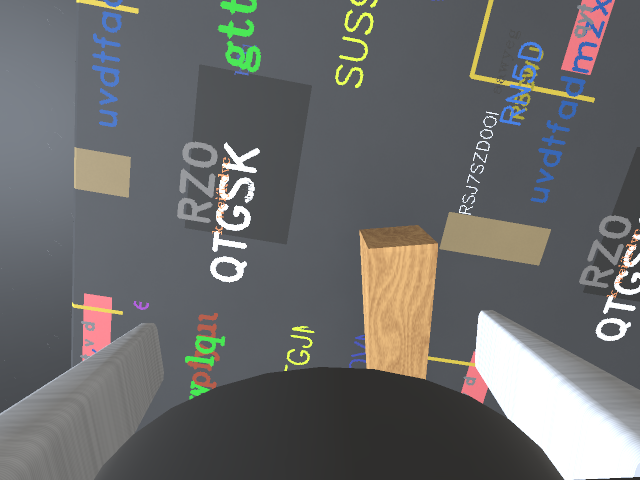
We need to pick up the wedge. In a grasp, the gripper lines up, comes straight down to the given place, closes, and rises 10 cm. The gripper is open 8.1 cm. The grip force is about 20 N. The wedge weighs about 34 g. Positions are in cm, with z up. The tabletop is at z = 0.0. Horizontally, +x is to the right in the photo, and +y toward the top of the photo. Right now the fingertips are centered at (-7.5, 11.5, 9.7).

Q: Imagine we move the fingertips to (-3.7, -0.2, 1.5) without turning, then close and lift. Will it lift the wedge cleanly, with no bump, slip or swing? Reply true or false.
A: false

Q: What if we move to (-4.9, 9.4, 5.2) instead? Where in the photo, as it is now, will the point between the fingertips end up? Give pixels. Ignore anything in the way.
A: (387, 330)

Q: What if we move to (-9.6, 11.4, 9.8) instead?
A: (239, 351)

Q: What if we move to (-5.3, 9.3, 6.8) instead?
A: (384, 356)

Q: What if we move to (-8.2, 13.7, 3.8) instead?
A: (298, 212)
